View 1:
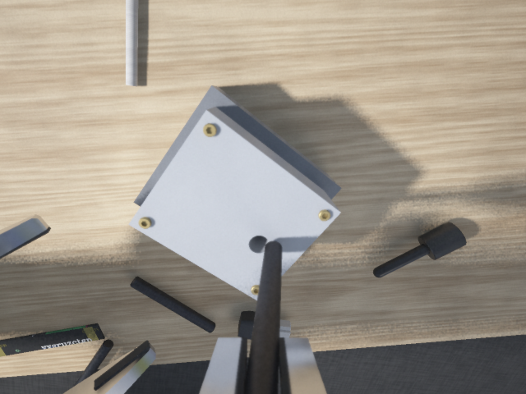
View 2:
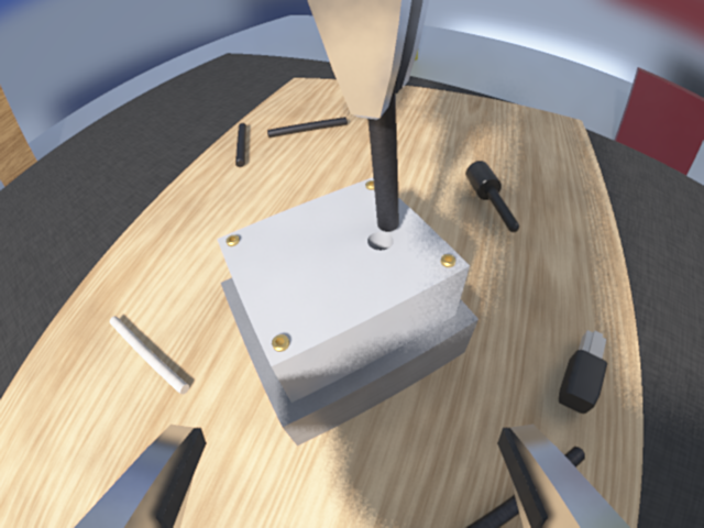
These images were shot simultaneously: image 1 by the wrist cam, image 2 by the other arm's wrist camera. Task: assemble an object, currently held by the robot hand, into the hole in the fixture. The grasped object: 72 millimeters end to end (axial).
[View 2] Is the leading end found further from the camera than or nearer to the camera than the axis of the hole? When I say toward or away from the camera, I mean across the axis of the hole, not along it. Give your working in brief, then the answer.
View 2: leading end at (388,225), hole at (380,241)
View 1: leading end at (273,247), hole at (258,244)
Let g be the gap along the axis, d the offset away from view 2's camera, and s the offset to the right in view 2
s ≈ 2.8 mm
In view 2 it looks 5.9 mm out along the axis: 0.71 g + 0.71 d - 0.01 s = 5.9
In view 1 it looks 6.7 mm across the axis (right is positive): 0.96 d + 0.28 s = 6.7
Solving: g = 2.2 mm, d = 6.2 mm
Answer: further
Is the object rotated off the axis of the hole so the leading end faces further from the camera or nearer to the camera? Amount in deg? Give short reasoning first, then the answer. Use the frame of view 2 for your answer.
Leading end at (388,225)
30 mm back along its center line: (384,162)
If it were straight, that would be at (389,155)
The difference has a component of 5.9 px nearer to the camera
At about 1.68 px/mm, that's 5.9 / 1.68 = 3.5 mm
Its rear end leans asin(3.5 / 30) = 7° that way, so its leading end points further from the camera
Answer: 7 degrees further
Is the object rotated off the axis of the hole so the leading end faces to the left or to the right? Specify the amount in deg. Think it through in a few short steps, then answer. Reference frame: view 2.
Leading end at (388,225)
30 mm back along its center line: (384,162)
If it were straight, that would be at (389,155)
The difference has a component of 4.4 px to the left
At about 3.19 px/mm, that's 4.4 / 3.19 = 1.4 mm
Its rear end leans asin(1.4 / 30) = 3° that way, so its leading end points to the right
Answer: 3 degrees right
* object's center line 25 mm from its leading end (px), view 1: (270,281)
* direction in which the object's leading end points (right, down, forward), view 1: [0.08, -0.34, 0.94]
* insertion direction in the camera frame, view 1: [-0.04, -0.35, 0.94]
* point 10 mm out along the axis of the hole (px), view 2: (380,220)
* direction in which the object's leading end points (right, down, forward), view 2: [0.11, 0.57, 0.81]
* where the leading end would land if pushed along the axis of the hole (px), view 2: (388,229)
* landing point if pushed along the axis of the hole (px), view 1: (273,245)
